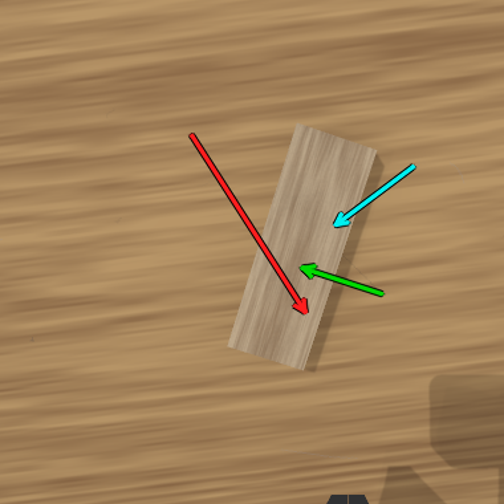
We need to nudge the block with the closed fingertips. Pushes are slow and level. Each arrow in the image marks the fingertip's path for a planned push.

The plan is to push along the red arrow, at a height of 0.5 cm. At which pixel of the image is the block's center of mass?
[301, 248]

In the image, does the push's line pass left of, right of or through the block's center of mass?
Left of it

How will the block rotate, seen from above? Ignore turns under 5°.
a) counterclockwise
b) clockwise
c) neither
a
